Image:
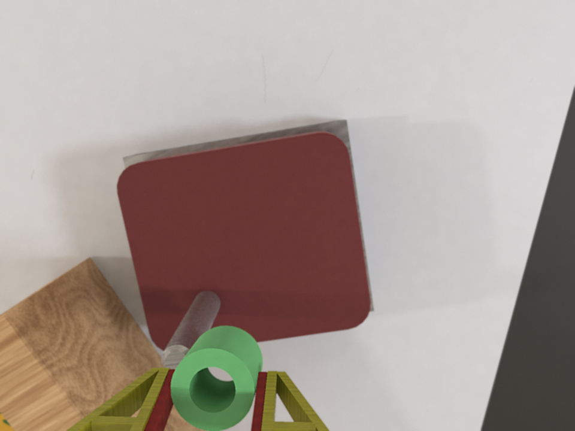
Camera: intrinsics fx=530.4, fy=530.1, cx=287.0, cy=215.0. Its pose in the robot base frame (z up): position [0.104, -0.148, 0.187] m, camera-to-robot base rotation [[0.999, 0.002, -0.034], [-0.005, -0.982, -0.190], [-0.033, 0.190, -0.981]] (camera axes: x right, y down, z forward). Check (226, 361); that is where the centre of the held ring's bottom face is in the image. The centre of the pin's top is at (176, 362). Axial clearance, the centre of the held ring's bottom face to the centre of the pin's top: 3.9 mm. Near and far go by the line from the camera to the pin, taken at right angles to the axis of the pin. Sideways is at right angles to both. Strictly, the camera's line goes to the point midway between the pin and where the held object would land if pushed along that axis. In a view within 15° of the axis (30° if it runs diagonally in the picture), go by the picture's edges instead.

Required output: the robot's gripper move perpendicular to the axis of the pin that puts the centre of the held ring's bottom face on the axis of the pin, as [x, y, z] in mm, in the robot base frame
[-12.3, -2.5, 0.0]
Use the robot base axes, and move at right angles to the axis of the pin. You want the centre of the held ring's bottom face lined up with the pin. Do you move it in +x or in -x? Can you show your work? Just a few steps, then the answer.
Move right ≈ -10.4 mm, along [0.92, -0.39, 0.00]
Move away from the camera ≈ 7.1 mm, along [-0.39, -0.92, 0.00]
x: -10.4 × 0.92 + 7.1 × -0.39 = -12.3 mm
Answer: -x
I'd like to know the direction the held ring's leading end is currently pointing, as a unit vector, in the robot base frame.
[0.02, -0.13, -0.99]
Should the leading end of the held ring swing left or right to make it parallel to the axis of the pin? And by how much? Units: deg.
4 degrees left
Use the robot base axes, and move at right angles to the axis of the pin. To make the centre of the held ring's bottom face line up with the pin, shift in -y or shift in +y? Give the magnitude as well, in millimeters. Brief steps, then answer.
Move right ≈ -10.4 mm, along [0.92, -0.39, 0.00]
Move away from the camera ≈ 7.1 mm, along [-0.39, -0.92, 0.00]
y: -10.4 × -0.39 + 7.1 × -0.92 = -2.5 mm
Answer: 2.5 mm -y
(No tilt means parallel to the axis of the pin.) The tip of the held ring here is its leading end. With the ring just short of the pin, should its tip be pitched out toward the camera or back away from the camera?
Out toward the camera
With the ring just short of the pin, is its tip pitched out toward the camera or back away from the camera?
Back away from the camera
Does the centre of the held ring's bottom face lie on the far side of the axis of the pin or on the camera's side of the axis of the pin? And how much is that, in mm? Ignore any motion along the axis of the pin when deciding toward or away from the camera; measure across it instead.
7.1 mm to the camera's side
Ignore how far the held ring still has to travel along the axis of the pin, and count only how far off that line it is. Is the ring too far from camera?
No
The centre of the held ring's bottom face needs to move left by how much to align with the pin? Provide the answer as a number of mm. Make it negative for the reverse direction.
10.4
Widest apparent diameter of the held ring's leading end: 73 px
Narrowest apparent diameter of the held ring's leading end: 70 px
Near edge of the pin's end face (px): (181, 352)
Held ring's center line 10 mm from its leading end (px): (218, 377)
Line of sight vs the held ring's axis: 21 degrees
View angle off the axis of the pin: 30 degrees
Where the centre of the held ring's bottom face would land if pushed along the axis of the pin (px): (229, 353)
